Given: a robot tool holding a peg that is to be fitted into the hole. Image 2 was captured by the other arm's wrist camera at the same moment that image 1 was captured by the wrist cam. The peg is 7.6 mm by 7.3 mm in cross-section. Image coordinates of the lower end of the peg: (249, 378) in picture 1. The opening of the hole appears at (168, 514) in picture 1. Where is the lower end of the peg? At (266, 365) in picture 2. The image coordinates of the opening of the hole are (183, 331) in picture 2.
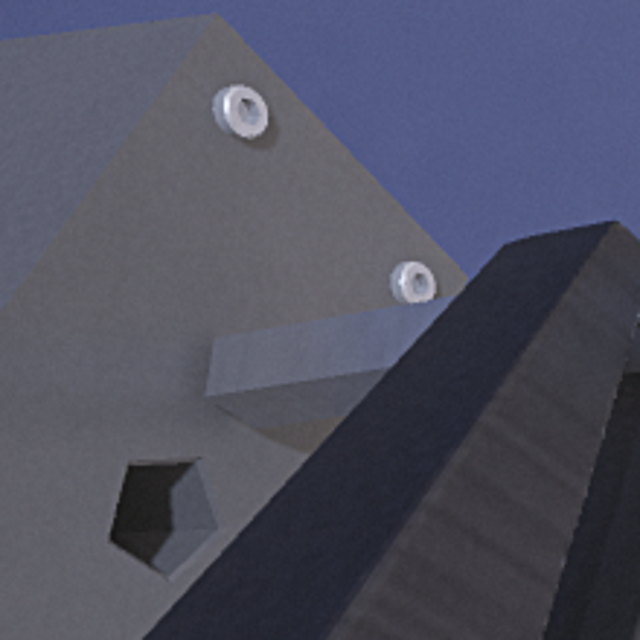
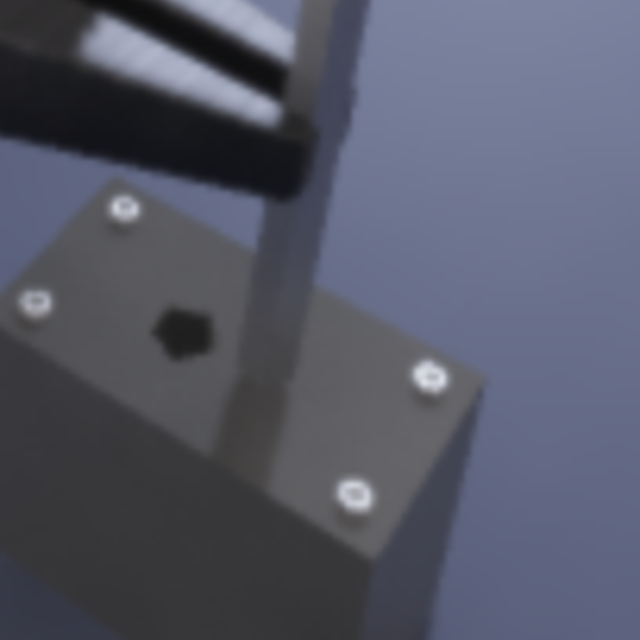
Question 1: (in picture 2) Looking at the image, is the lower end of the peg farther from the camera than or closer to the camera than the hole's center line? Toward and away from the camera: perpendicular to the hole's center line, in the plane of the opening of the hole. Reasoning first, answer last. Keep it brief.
Picture 2: tip at (266, 365), hole at (183, 331)
Picture 1: tip at (249, 378), hole at (168, 514)
Let g be the gap along the axis, d the offset away from picture 2's camera, and s the offset to the right in picture 2
s ≈ 11.1 mm
In picture 2 it looks -2.7 mm out along the axis: 0.65 g + 0.76 d - 0.03 s = -2.7
In picture 1 it looks 5.2 mm out along the axis: 0.67 g - 0.74 d + 0.1 s = 5.2
Solving: g = 1.4 mm, d = -4.3 mm
So: closer
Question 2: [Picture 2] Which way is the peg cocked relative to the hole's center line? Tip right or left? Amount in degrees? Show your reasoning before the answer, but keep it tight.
Tip at (266, 365)
50 mm back along its center line: (328, 41)
If it were straight, that would be at (304, 66)
The difference has a component of 22.4 px right
At about 8.82 px/mm, that's 22.4 / 8.82 = 2.5 mm
Its back end leans asin(2.5 / 50) = 3° that way, so its tip points left
So: 3° left
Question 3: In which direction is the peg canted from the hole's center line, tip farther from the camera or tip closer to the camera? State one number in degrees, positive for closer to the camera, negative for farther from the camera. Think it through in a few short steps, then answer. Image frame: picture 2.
Tip at (266, 365)
50 mm back along its center line: (328, 41)
If it were straight, that would be at (304, 66)
The difference has a component of 30.5 px farther from the camera
At about 5.65 px/mm, that's 30.5 / 5.65 = 5.4 mm
Its back end leans asin(5.4 / 50) = 6° that way, so its tip points closer to the camera
So: 6
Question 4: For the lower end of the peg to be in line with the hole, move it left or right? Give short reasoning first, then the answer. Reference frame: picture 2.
Tip at (266, 365), hole at (183, 331)
Gap along the axis ≈ 1.3 mm
Pushed straight in, it lands at (265, 372)
Its miss has a component of 85.4 px right
Scale that way ≈ 7.69 px/mm
Offset = 85.4 / 7.69 = 11.1 mm
So: left
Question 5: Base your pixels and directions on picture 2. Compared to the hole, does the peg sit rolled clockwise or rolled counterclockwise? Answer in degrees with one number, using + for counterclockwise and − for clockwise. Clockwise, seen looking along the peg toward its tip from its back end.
3
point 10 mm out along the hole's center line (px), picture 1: (280, 510)
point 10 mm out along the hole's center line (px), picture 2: (188, 278)
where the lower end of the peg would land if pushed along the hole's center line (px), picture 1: (235, 379)
